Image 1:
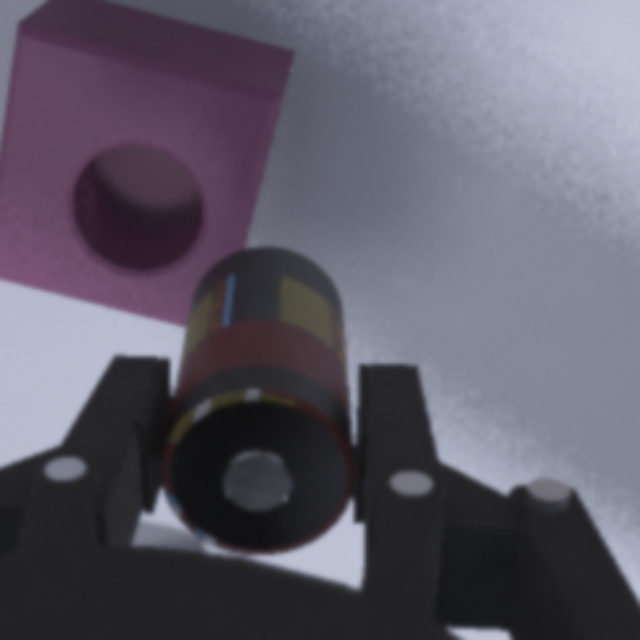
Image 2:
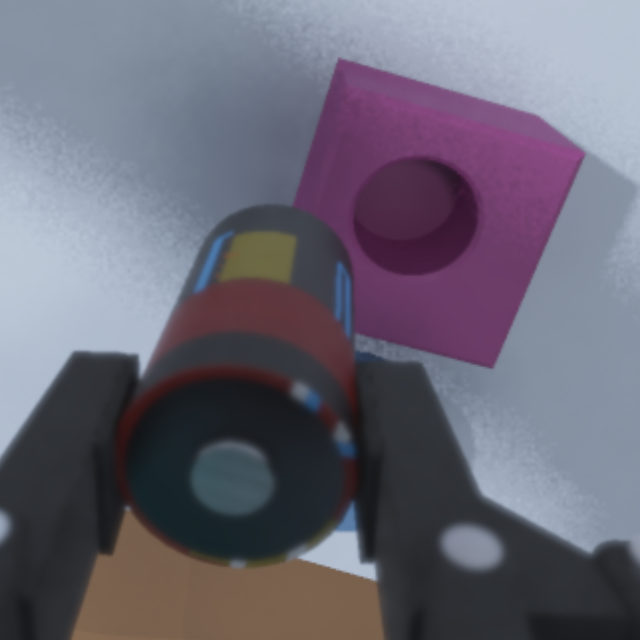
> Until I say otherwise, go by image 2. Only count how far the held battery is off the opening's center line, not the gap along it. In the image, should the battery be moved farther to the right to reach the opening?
Yes
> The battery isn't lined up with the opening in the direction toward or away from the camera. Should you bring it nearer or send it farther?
Farther
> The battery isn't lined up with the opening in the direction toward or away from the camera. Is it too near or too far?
Too near
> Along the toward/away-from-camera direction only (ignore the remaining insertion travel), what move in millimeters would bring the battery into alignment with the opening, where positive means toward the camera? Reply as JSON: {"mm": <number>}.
{"mm": -10.3}
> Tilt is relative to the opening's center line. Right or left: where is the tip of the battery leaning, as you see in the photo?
right
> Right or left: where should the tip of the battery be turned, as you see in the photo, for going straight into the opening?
left
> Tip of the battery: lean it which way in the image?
Left
